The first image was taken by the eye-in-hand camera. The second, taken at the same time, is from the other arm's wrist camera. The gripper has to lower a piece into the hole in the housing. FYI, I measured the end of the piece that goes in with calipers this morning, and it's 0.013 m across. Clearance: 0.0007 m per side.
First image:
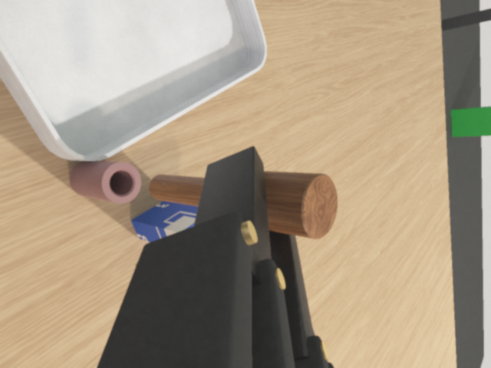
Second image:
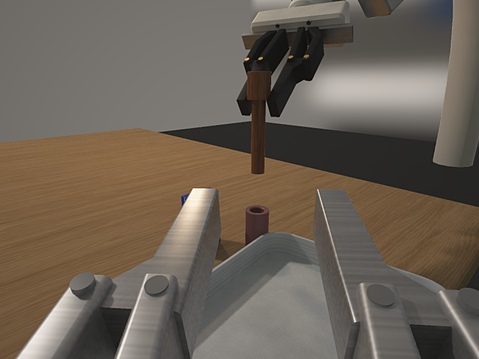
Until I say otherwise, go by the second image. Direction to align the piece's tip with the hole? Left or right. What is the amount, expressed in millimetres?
0 mm
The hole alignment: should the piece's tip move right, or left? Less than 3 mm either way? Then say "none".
none
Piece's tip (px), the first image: [160, 187]
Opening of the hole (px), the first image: [122, 182]
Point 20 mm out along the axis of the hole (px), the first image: [140, 184]
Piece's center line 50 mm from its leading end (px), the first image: [229, 195]
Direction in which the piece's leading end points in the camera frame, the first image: [-0.72, -0.06, 0.69]
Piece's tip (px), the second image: [257, 172]
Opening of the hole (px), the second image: [257, 209]
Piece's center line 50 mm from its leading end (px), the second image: [258, 120]
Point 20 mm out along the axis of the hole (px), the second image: [257, 191]
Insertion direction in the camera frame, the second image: [0.01, 0.95, 0.32]
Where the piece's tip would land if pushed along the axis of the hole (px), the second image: [257, 209]
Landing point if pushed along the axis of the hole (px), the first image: [122, 182]
